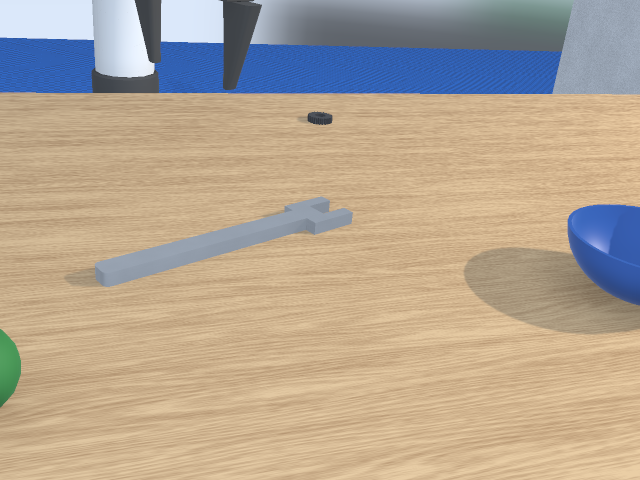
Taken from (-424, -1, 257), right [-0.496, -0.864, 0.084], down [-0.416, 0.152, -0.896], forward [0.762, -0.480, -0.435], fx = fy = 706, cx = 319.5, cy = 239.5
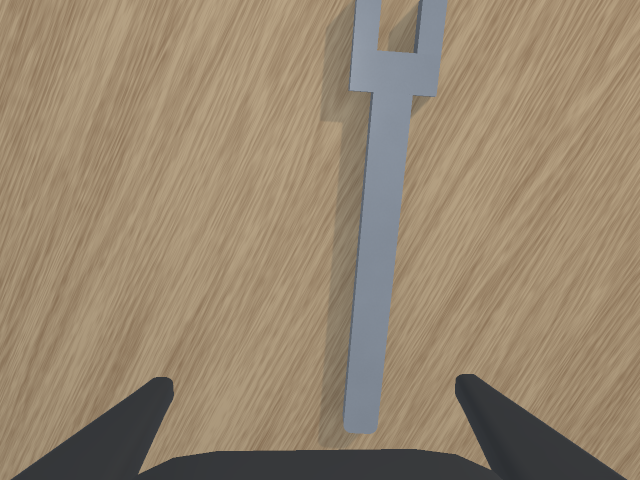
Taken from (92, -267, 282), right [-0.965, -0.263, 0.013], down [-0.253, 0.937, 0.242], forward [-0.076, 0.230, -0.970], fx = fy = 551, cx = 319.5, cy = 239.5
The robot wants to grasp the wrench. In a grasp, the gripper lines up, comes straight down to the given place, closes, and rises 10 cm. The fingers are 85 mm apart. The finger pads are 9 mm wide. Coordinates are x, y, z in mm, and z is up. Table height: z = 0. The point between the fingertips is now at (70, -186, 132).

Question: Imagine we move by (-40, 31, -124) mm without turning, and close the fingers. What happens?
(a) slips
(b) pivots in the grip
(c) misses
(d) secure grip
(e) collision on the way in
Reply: b

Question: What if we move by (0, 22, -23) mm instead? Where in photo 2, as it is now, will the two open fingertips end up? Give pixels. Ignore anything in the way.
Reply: (177, 410) and (418, 407)

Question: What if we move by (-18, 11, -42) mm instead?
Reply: (240, 370) and (462, 368)

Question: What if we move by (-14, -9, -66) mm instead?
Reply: (249, 298) and (454, 296)

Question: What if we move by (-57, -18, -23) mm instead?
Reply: (365, 348) and (613, 345)
